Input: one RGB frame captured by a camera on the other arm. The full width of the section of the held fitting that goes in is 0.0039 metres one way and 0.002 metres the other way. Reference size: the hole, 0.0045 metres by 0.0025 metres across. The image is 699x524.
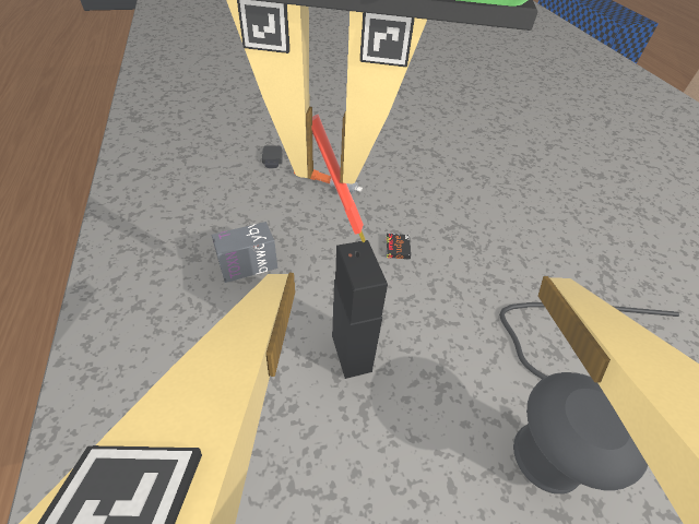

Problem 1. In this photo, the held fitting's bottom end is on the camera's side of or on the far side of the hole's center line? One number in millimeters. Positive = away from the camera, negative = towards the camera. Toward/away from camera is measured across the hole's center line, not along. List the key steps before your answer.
Lower end at (364, 241), hole at (357, 254)
Gap along the axis ≈ 14.8 mm
Pushed straight in, it lands at (361, 260)
Its miss has a component of 5.7 px towards the camera
Scale that way ≈ 1.34 px/mm
Offset = 5.7 / 1.34 = 4.3 mm
Answer: -4.3

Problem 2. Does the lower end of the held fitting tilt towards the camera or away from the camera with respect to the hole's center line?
Towards

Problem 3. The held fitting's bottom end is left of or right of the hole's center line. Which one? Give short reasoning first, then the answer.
Lower end at (364, 241), hole at (357, 254)
Gap along the axis ≈ 14.8 mm
Pushed straight in, it lands at (361, 260)
Its miss has a component of 4.9 px right
Scale that way ≈ 1.82 px/mm
Offset = 4.9 / 1.82 = 2.7 mm
Answer: Right

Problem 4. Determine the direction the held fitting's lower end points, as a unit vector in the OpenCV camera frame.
[0.36, 0.80, 0.49]

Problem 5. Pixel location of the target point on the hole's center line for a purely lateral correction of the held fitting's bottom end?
(359, 235)

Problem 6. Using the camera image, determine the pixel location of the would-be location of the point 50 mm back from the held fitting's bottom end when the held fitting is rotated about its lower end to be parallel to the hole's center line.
(373, 159)

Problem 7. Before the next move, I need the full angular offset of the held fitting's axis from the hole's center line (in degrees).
29 degrees
